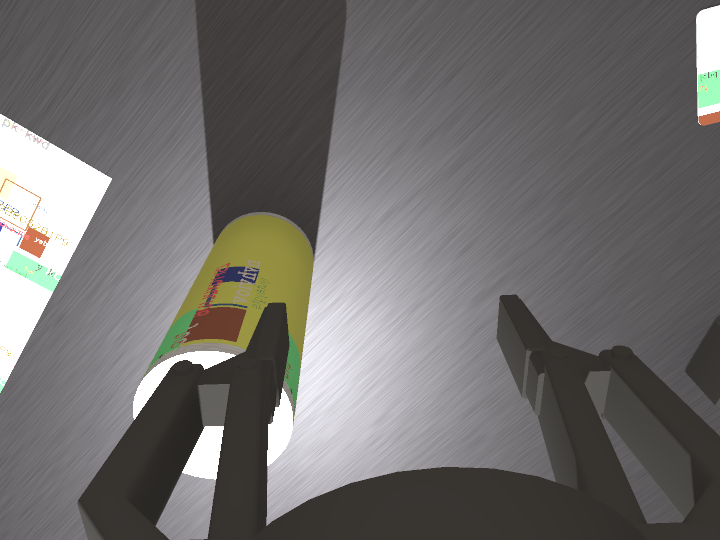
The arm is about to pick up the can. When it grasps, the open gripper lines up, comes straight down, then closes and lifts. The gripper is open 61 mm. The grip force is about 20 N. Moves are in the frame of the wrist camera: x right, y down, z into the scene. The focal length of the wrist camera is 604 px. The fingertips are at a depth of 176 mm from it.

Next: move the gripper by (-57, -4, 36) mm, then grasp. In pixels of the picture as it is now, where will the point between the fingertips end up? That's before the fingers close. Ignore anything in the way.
(223, 300)

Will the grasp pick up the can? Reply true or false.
false
